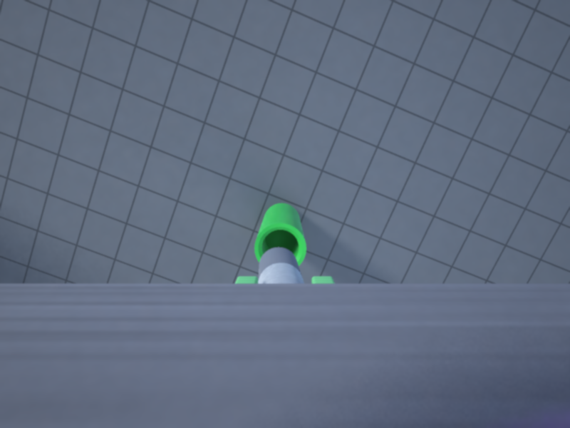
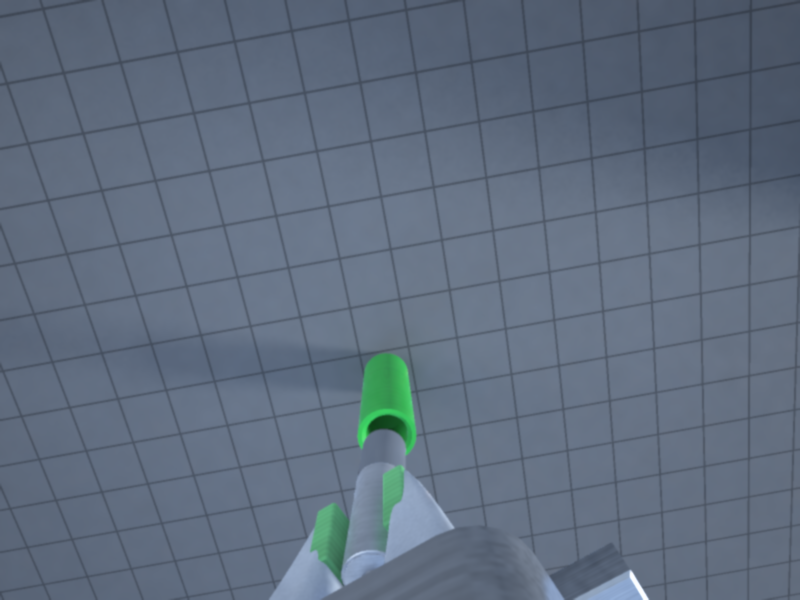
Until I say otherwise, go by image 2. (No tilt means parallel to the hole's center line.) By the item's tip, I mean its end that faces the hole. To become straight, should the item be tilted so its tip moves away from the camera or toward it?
It should be tilted so its tip moves away from the camera.

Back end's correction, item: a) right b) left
a

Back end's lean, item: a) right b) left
b

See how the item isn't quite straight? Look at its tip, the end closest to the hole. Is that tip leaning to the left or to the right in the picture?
Right

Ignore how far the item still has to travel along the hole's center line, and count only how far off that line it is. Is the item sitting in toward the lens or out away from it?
in

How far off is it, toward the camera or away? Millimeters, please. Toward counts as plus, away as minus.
+3 mm

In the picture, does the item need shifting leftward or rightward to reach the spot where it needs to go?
It needs shifting rightward.
